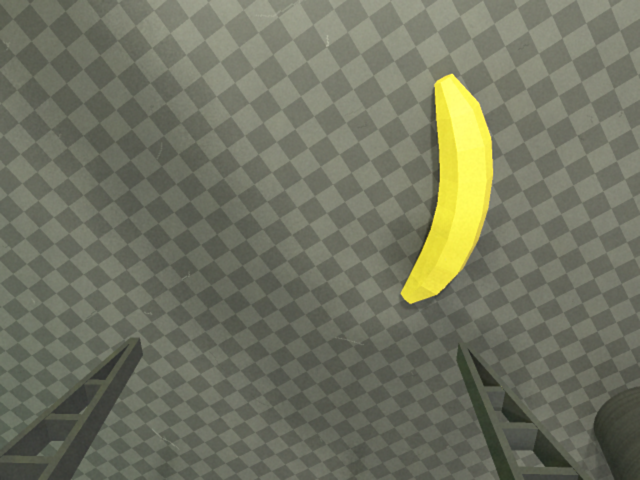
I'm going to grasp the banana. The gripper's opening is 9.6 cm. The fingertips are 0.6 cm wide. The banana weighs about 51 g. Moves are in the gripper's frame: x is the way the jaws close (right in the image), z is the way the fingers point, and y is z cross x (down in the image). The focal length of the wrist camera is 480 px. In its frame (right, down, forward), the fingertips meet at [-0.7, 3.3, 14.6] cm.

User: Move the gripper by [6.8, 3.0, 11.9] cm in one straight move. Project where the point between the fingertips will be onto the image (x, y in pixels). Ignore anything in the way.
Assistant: [436, 265]

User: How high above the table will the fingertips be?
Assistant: 2.8 cm

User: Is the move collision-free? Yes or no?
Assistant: Yes

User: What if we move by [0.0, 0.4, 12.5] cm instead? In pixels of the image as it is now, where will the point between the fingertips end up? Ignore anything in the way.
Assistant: [314, 216]

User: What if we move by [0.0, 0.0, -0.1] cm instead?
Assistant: [297, 351]

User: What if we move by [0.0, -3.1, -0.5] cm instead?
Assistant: [294, 266]

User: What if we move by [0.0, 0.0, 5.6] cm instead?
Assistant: [307, 266]

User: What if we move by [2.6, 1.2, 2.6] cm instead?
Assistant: [374, 335]

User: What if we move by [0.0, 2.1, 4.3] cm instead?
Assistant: [306, 327]

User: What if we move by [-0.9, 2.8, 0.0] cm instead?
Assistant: [273, 420]

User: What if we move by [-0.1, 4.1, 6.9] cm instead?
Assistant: [308, 333]
